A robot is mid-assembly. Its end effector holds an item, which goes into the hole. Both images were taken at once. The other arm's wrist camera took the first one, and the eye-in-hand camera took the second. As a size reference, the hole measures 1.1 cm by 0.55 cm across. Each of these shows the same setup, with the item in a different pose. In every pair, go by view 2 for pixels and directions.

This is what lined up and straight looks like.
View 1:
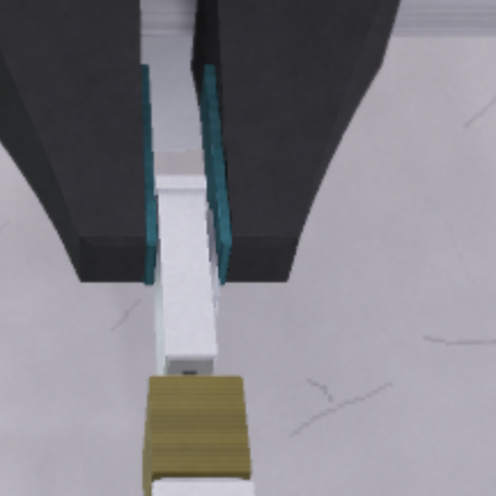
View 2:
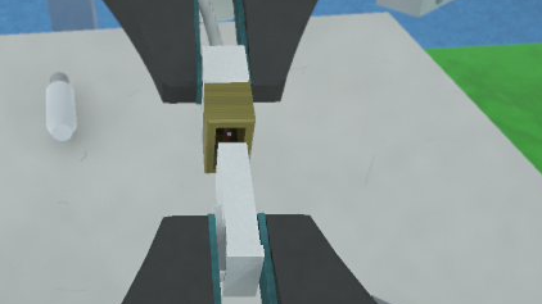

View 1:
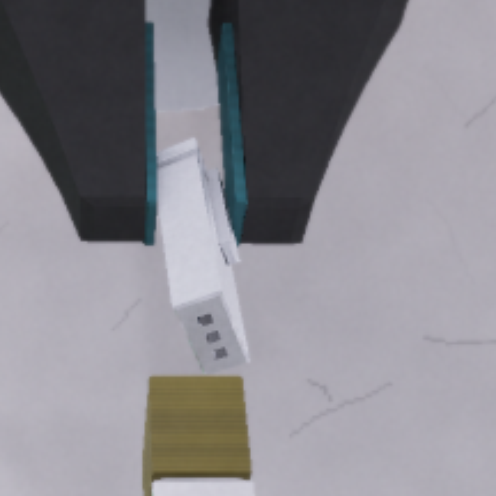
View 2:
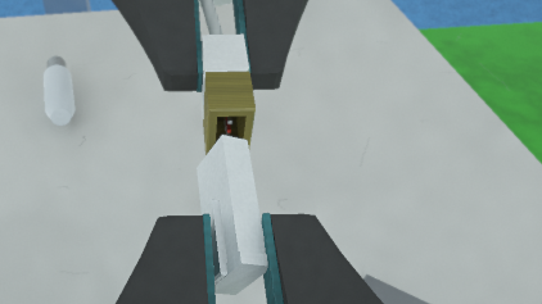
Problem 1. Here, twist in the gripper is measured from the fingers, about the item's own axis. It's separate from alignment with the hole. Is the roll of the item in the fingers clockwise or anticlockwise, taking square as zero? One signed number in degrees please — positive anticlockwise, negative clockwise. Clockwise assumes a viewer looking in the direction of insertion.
-23

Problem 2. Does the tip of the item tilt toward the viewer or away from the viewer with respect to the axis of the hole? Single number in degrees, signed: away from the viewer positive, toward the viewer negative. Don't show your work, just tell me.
-7

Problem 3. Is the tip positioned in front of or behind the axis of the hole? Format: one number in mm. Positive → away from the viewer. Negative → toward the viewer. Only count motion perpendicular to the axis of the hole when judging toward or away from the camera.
-4

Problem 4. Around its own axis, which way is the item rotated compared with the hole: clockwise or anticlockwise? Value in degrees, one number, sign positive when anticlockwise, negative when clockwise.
-23

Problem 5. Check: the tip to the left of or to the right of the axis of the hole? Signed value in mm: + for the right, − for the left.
-2

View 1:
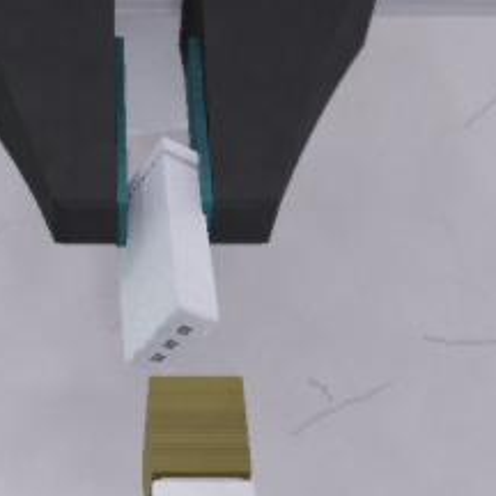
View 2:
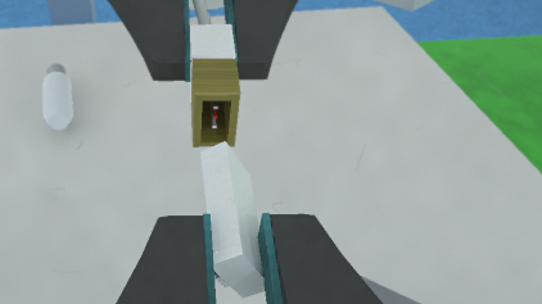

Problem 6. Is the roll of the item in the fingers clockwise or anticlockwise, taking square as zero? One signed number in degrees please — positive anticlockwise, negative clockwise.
30

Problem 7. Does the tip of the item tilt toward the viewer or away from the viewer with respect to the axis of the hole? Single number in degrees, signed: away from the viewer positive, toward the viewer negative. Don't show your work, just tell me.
0

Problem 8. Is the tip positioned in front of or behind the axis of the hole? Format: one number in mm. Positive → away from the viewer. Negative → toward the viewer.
1

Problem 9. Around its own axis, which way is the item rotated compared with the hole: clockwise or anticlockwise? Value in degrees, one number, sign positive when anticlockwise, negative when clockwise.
30

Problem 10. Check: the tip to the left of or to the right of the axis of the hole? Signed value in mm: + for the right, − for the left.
1

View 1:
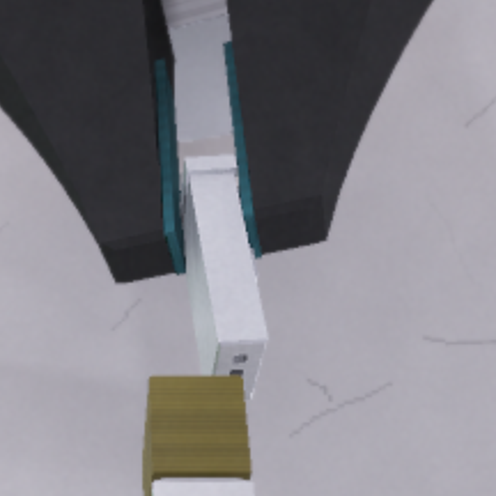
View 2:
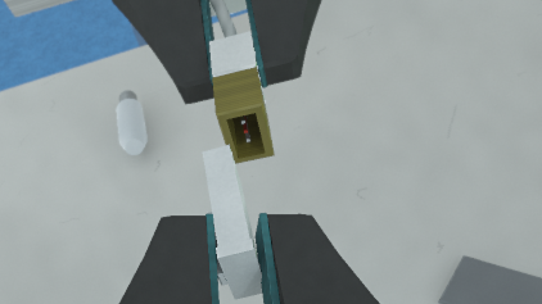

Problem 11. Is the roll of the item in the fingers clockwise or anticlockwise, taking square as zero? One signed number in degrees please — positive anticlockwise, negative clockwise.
17

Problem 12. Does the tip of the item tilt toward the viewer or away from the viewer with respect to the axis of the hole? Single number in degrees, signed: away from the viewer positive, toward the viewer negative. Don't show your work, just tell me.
4

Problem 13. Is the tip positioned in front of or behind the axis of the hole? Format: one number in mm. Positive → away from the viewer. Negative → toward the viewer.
1

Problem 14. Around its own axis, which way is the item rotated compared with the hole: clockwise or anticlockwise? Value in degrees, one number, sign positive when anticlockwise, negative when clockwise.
0

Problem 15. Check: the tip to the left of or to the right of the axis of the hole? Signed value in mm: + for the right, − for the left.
-5

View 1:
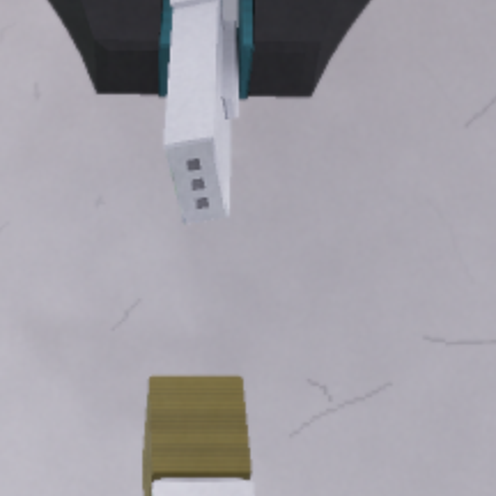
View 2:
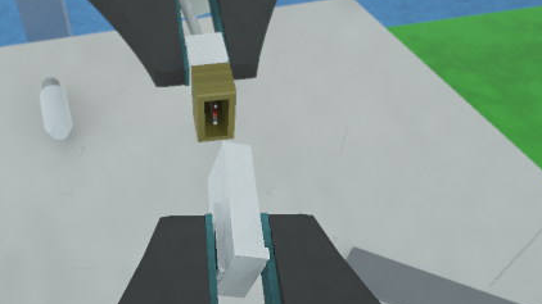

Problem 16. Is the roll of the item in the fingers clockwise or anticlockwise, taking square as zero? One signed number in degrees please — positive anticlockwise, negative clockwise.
-13

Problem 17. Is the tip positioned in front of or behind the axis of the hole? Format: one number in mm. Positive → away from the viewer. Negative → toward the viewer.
-10

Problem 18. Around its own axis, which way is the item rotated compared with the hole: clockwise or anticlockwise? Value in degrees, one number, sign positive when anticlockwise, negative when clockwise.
-16
